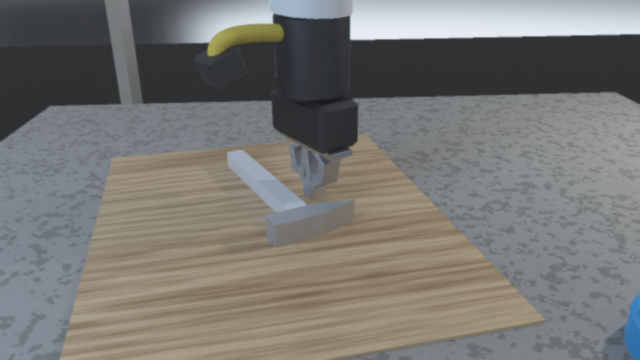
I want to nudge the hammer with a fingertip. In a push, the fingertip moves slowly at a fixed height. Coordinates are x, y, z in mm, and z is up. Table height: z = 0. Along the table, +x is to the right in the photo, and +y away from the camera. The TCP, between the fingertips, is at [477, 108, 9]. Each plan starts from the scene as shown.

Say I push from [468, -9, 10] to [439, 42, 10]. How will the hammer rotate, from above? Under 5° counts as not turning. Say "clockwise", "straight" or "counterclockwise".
clockwise

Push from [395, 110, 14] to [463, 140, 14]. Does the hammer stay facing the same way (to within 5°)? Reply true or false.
false

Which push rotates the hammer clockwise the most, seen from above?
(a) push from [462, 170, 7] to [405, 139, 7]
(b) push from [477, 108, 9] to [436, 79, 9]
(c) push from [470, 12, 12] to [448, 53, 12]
(c)

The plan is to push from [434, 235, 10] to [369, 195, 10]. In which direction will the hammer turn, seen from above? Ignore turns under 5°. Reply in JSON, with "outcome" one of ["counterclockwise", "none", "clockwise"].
{"outcome": "counterclockwise"}

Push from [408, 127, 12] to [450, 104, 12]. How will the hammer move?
It slides, and turns clockwise by about 25° (seen from above).
